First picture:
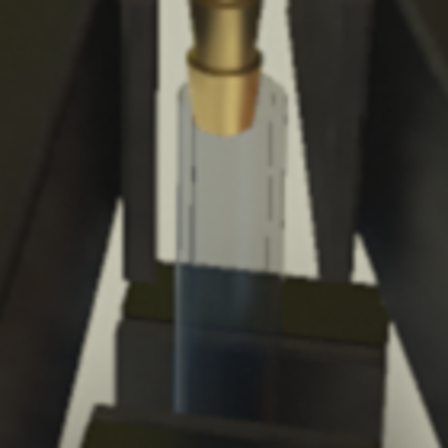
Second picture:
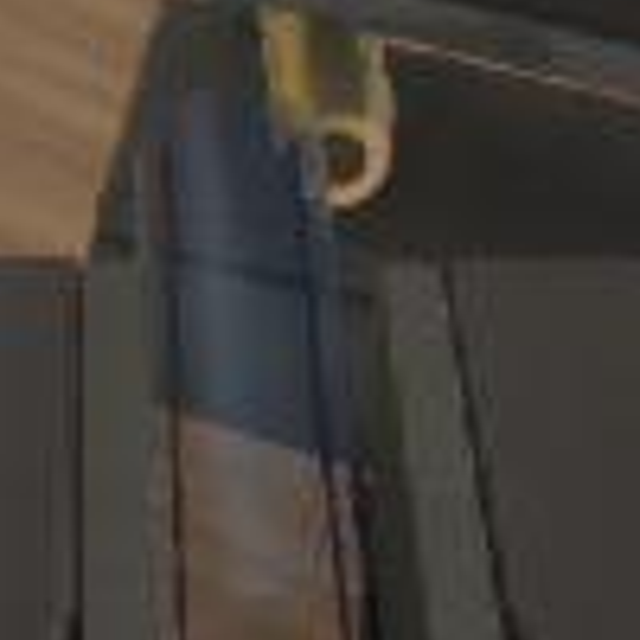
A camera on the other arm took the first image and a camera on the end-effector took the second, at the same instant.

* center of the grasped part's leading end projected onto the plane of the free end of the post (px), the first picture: (233, 86)
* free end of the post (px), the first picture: (223, 118)
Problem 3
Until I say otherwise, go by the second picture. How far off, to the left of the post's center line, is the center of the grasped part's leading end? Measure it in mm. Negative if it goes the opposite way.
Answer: 4.9
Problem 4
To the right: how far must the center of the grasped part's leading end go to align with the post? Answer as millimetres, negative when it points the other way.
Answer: 4.9
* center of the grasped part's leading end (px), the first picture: (232, 93)
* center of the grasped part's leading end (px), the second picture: (230, 167)
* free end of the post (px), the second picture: (336, 159)
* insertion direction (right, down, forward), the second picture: [-0.02, -0.50, 0.86]
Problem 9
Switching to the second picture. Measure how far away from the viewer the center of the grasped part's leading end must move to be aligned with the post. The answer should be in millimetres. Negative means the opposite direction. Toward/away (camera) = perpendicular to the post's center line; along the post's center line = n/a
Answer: 0.5
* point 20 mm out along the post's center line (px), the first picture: (219, 335)
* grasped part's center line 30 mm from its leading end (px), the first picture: (226, 404)
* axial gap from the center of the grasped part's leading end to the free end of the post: 0.7 mm
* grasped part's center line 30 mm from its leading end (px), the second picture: (256, 528)
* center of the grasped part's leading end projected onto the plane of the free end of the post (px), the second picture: (230, 160)
